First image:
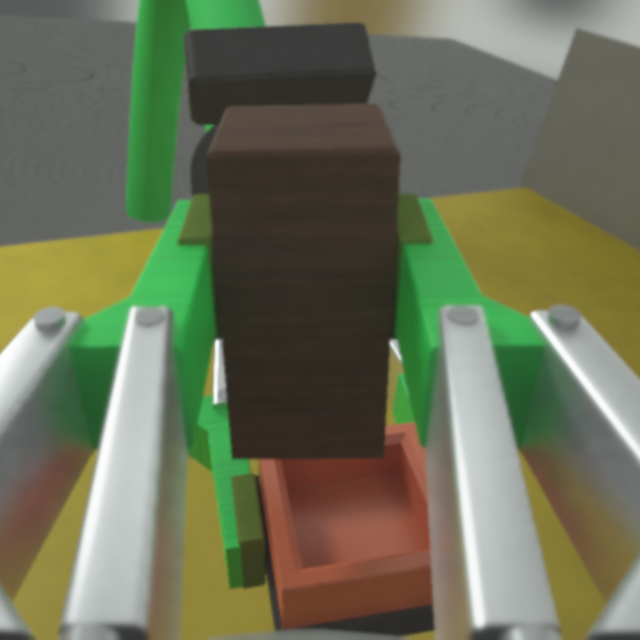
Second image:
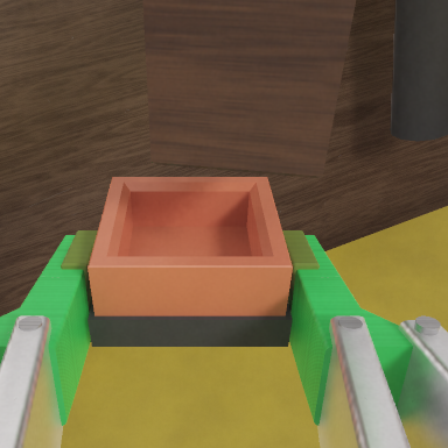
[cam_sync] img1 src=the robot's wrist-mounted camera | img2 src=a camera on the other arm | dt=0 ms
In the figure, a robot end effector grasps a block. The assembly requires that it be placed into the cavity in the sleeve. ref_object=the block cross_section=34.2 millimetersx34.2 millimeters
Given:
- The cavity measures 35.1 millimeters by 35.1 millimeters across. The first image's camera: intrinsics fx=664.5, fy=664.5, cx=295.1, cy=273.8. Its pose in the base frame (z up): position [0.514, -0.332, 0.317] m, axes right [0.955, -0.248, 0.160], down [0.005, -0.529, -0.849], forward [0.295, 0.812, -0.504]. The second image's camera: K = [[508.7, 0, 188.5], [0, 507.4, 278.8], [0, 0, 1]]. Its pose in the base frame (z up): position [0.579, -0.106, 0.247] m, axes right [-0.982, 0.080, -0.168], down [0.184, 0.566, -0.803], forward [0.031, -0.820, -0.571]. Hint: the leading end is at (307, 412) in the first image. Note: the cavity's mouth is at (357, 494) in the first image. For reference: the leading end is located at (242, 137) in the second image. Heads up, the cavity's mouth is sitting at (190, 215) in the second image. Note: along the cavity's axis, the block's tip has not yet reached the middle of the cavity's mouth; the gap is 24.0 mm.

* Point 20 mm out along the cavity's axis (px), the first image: (360, 438)
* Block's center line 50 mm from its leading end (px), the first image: (304, 227)
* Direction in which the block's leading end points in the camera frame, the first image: [0.02, 0.88, 0.47]
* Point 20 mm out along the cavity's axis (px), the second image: (190, 142)
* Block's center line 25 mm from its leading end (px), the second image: (251, 15)
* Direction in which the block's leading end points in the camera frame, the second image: [0.00, 0.76, 0.64]
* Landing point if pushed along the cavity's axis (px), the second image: (236, 228)
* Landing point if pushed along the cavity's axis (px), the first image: (307, 480)
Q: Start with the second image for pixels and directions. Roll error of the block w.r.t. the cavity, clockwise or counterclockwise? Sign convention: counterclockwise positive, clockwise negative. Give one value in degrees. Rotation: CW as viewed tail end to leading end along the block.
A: -10
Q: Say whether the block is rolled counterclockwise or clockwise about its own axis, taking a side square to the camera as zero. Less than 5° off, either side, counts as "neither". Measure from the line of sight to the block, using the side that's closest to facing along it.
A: neither
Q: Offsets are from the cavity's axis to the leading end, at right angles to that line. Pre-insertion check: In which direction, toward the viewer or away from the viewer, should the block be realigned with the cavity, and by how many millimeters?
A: Away from the viewer, 6.2 mm
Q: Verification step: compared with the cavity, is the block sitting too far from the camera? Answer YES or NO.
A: NO
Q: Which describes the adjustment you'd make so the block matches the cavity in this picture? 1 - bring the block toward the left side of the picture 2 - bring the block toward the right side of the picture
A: 1
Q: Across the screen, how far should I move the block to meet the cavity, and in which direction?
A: 12.2 mm to the left
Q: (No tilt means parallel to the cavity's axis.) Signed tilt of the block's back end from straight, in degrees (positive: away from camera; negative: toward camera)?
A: -3°
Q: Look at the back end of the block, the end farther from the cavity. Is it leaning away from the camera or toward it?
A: Toward it
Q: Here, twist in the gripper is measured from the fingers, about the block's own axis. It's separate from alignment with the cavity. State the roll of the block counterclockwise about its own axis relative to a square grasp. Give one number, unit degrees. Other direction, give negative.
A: 0
